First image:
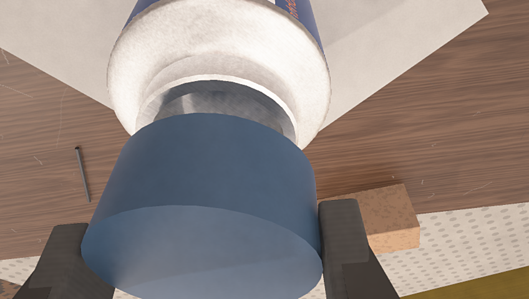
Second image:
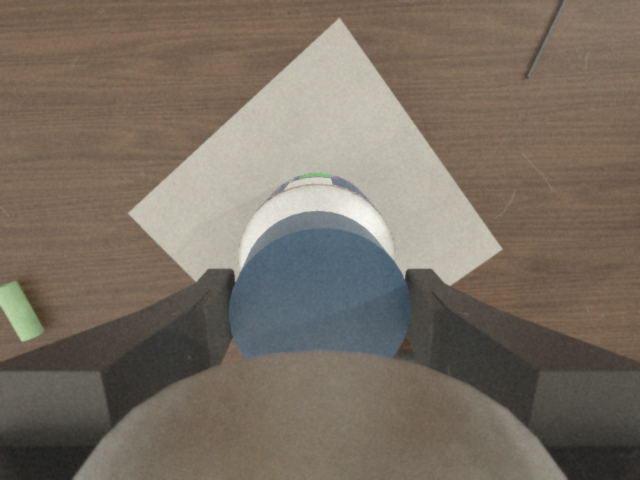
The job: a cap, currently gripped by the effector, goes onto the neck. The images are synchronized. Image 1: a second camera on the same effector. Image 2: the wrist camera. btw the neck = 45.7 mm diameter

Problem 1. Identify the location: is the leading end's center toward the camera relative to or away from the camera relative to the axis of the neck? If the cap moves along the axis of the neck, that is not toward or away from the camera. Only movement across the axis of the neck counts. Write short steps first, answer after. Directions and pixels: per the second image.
The second image: leading end at [316, 282], neck at [316, 279]
The first image: leading end at [218, 185], neck at [218, 144]
Let g be the gap along the axis, d the offset away from the second image's camera, and s the offset to the right in the second image
s ≈ 0.0 mm
In the second image it looks 1.0 mm out along the axis: 0.39 g + 0.92 d = 1.0
In the first image it looks 10.9 mm out along the axis: 0.72 g - 0.68 d + 0.18 s = 10.9
Solving: g = 11.5 mm, d = -3.8 mm
So: Toward
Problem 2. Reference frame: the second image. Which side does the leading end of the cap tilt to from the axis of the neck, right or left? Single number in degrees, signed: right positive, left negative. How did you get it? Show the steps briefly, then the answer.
Leading end at [316, 282]
20 mm back along its center line: [320, 309]
If it were straight, that would be at [316, 309]
The difference has a component of 4.1 px right
At about 3.4 px/mm, that's 4.1 / 3.4 = 1.2 mm
Its rear end leans asin(1.2 / 20) = 3° that way, so its leading end points left
So: -3
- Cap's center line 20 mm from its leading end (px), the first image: [207, 255]
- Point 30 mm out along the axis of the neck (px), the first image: [209, 240]
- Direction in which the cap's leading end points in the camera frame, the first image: [0.03, -0.73, 0.69]
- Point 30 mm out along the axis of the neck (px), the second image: [316, 318]
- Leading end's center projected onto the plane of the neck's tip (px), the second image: [317, 270]
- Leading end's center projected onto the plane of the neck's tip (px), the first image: [220, 153]
